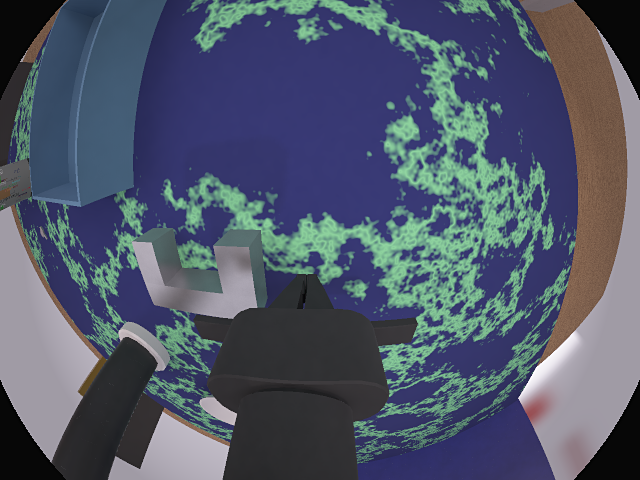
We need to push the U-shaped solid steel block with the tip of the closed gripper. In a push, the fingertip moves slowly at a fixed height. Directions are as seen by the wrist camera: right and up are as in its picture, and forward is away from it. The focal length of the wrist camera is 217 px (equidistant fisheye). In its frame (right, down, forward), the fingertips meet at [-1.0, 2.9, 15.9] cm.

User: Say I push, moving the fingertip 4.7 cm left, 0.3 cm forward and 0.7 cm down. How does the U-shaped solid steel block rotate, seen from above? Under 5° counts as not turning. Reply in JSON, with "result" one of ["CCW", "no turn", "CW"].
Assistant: {"result": "no turn"}

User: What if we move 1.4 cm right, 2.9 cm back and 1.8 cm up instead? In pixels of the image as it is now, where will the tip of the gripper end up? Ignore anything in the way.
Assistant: [328, 257]

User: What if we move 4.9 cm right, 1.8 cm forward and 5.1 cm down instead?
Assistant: [364, 330]
